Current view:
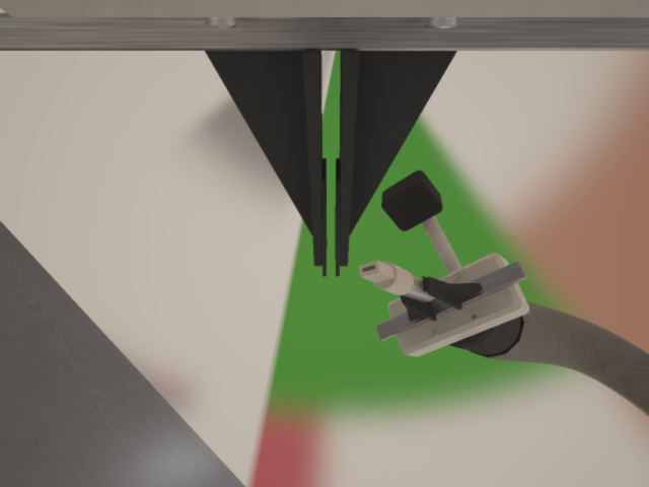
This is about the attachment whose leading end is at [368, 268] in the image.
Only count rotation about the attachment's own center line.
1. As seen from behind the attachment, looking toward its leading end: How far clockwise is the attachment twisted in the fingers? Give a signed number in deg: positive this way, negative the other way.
-13
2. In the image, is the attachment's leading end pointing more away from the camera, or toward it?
Toward
